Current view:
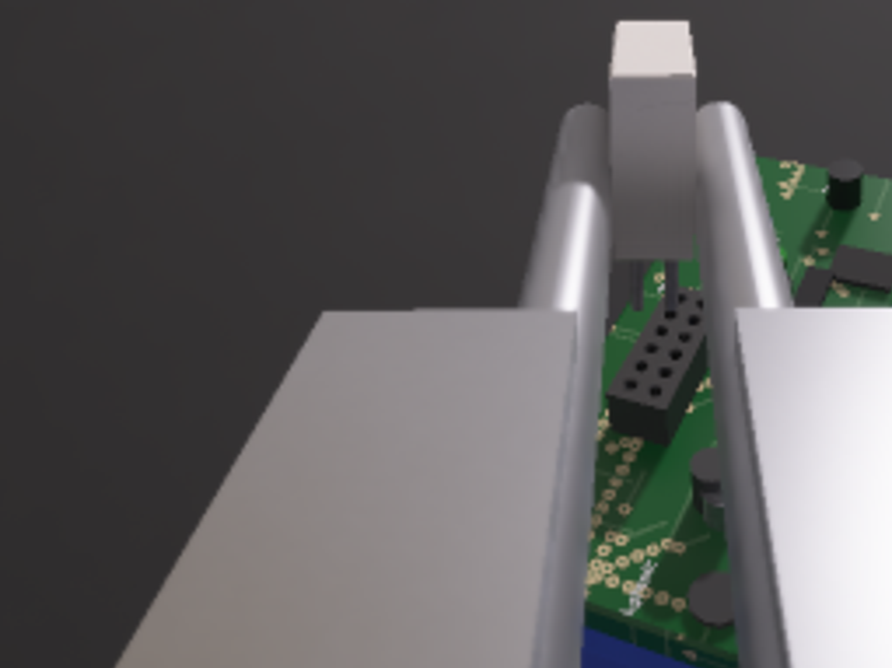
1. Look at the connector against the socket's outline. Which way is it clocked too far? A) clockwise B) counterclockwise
B
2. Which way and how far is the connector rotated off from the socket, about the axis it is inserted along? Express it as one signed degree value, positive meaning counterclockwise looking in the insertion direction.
+24°
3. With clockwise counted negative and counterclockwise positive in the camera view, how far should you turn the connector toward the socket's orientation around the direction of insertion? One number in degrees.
-24°
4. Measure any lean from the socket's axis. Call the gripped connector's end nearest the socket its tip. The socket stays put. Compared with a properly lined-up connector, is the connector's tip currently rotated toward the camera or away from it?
The tip is rotated 15° toward the camera.
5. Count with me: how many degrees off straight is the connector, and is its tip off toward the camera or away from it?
15 degrees, toward the camera.
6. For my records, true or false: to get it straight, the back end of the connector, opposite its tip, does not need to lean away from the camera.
True
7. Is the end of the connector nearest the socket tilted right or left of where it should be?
left
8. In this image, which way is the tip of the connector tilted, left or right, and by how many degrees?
Left, 4 degrees
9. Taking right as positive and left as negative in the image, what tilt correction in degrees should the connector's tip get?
4°
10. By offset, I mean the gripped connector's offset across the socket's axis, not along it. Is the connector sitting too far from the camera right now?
No
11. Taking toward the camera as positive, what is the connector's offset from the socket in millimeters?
15.5 mm
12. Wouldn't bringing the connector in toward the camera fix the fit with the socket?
No
